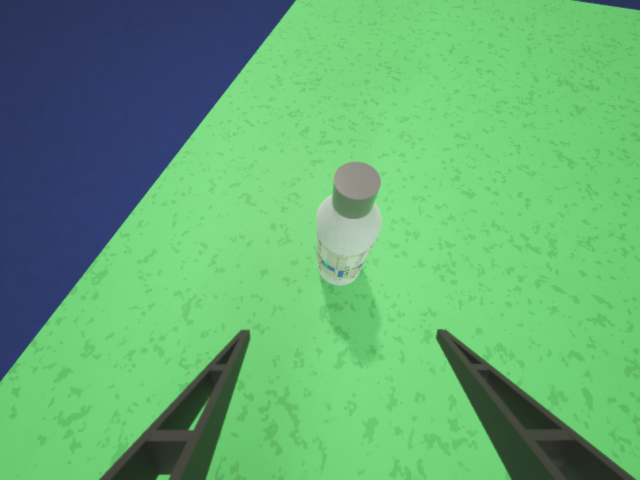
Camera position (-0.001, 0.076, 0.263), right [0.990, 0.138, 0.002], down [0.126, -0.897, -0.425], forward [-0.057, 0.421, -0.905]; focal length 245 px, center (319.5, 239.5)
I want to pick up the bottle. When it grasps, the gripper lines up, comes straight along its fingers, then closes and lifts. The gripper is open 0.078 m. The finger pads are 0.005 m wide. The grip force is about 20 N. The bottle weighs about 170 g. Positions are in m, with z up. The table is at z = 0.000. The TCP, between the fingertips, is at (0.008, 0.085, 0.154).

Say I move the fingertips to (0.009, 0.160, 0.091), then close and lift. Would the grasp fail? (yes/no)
no

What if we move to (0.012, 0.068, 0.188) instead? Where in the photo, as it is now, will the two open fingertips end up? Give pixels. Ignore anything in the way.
(216, 394) and (512, 394)

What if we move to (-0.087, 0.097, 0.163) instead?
(35, 268) and (218, 268)

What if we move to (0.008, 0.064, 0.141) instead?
(245, 388) and (426, 388)

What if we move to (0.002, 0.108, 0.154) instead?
(249, 278) and (419, 278)

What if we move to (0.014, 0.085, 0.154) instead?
(263, 335) and (449, 335)

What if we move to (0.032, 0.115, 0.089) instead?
(318, 300) and (429, 300)

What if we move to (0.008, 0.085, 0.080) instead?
(277, 342) and (390, 342)

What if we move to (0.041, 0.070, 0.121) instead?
(322, 379) and (476, 379)
